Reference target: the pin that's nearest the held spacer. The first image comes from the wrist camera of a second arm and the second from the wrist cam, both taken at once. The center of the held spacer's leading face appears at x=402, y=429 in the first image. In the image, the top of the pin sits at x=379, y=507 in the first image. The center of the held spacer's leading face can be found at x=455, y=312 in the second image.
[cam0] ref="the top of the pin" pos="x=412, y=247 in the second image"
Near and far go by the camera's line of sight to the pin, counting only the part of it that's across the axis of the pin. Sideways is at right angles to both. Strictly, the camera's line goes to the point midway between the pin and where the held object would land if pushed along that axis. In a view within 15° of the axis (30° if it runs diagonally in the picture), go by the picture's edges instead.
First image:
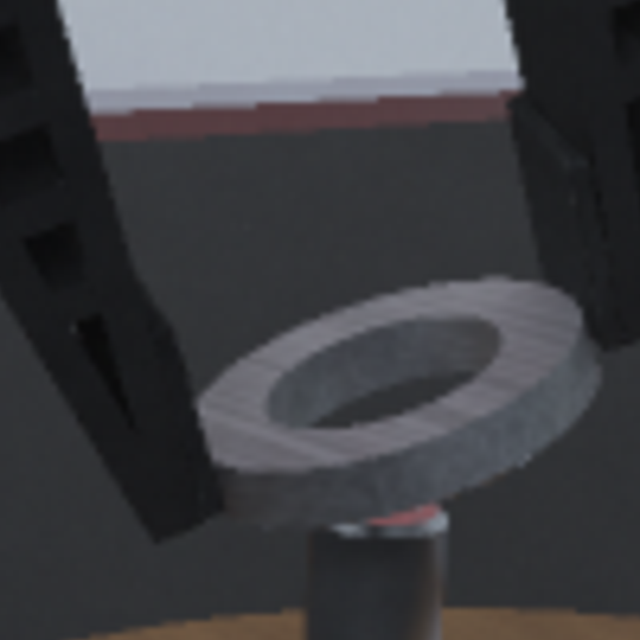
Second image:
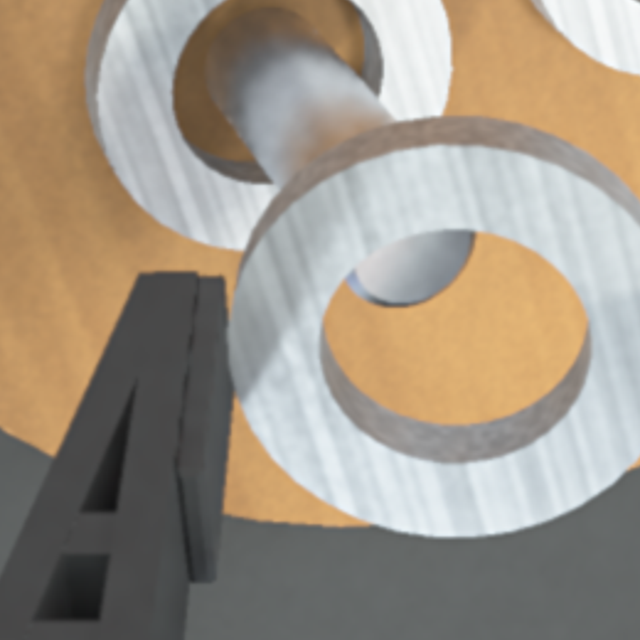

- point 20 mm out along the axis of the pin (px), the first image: x=396, y=230
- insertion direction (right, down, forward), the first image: [-0.07, 0.97, 0.23]
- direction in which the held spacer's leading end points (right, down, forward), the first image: [0.26, 0.89, 0.37]
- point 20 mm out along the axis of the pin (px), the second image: x=530, y=392
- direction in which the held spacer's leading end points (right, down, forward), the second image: [0.00, -0.44, 0.90]
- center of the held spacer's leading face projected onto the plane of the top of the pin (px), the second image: x=421, y=270
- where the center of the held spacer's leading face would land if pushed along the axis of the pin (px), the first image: x=396, y=514
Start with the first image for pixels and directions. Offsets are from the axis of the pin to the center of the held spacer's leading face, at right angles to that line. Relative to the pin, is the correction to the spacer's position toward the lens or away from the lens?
Away from the lens
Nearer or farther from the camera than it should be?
nearer
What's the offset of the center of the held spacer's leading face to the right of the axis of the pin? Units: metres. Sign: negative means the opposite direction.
0.0012
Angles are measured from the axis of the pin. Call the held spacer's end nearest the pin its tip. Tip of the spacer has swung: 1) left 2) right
2
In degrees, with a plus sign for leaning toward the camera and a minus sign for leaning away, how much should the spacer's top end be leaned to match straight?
-8.6°
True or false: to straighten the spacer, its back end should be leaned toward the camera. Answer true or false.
false
